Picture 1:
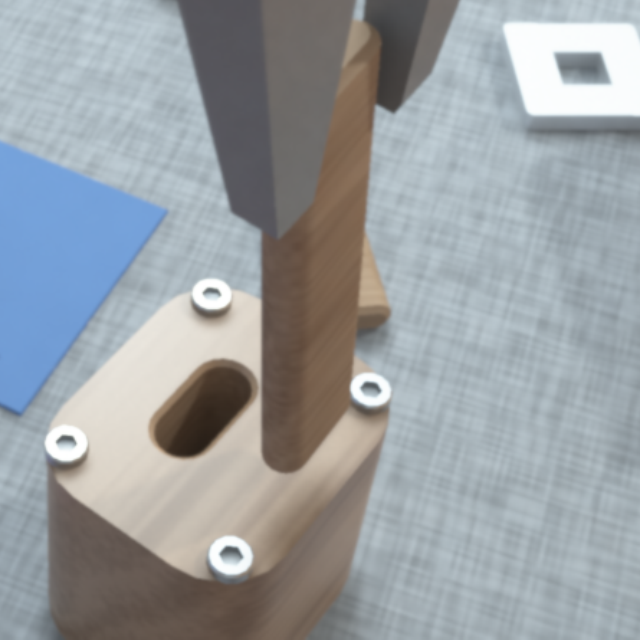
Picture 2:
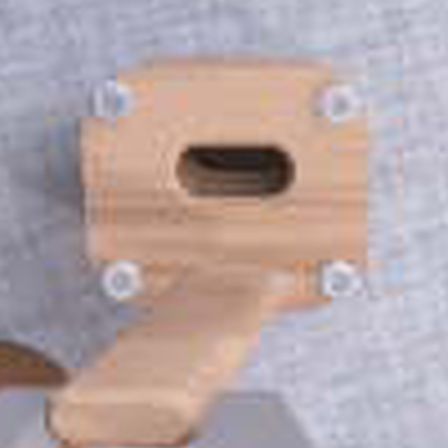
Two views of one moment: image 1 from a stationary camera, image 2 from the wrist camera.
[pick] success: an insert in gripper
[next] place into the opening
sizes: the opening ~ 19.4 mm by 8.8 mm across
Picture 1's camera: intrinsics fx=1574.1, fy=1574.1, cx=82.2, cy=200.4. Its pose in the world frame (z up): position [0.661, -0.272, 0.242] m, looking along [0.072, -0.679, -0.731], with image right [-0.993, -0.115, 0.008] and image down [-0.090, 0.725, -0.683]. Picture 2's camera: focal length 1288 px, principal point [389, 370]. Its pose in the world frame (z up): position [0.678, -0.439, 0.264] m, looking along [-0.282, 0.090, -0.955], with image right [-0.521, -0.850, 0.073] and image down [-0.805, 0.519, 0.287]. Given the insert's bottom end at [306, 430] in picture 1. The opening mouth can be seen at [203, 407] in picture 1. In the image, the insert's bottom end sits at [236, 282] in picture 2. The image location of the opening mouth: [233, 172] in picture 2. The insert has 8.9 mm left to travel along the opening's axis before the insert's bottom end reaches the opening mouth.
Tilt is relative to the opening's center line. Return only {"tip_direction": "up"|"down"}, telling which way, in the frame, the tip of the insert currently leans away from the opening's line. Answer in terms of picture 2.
{"tip_direction": "down"}
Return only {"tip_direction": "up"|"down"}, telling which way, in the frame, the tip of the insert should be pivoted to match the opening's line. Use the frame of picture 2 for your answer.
{"tip_direction": "up"}
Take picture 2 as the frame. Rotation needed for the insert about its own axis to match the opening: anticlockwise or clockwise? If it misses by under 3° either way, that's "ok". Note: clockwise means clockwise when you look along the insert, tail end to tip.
ok
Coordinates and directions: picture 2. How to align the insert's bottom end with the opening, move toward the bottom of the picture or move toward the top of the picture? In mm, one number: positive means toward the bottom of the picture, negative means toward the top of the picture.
-17.0
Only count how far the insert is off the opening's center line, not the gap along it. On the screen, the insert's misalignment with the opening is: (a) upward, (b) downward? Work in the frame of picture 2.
(b) downward
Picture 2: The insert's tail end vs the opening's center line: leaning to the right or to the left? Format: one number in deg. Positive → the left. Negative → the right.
+7.1
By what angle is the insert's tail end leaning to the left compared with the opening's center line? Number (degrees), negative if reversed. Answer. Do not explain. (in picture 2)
+7.1
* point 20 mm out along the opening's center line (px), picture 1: [212, 325]
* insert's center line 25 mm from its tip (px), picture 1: [310, 334]
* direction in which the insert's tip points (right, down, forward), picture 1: [0.09, 0.62, 0.78]
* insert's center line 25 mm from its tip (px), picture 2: [208, 316]
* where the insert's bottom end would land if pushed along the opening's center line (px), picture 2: [238, 271]
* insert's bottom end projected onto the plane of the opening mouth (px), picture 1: [299, 464]
